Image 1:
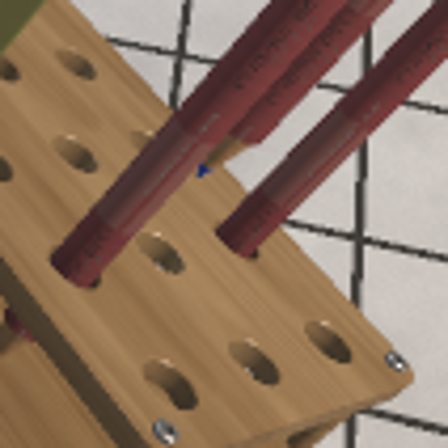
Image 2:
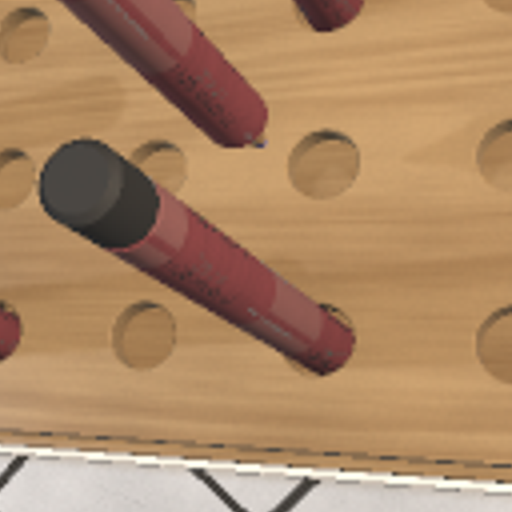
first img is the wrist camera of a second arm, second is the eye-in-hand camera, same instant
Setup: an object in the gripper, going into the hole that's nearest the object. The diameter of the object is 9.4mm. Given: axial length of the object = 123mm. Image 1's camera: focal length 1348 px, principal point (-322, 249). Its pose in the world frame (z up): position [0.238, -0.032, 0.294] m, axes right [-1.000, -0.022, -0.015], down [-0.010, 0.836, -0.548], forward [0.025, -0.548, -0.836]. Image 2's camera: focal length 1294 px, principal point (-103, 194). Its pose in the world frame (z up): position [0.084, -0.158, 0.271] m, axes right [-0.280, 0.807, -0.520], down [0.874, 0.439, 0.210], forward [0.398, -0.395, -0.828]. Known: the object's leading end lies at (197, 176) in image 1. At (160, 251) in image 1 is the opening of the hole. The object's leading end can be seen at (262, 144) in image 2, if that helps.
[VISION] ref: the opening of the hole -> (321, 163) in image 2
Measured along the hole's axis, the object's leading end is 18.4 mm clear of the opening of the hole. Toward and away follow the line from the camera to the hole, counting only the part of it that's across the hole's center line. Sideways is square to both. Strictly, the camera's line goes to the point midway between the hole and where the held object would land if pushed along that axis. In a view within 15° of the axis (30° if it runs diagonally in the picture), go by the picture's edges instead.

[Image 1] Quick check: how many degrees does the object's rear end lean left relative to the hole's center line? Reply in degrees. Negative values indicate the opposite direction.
0
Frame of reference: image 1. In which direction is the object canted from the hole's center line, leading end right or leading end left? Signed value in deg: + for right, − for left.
0
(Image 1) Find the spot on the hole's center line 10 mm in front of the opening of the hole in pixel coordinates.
(190, 219)
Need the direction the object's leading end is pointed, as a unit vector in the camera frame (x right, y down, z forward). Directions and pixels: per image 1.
[-0.40, 0.67, 0.63]
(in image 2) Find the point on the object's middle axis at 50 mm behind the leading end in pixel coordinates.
(141, 23)
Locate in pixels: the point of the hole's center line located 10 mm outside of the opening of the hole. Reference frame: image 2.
(305, 145)
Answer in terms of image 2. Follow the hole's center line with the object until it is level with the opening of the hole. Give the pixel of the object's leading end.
(295, 177)
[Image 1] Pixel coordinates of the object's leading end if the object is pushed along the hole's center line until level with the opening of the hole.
(141, 238)
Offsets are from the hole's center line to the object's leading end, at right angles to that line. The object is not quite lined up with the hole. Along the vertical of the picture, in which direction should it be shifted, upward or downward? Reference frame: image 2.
Upward
